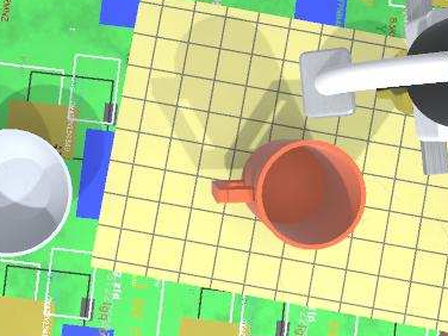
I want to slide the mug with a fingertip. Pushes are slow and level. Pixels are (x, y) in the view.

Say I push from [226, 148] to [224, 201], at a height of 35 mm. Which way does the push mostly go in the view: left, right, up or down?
down

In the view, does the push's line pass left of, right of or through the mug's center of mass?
Left of it

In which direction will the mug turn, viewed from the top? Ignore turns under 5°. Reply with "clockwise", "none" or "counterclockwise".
counterclockwise
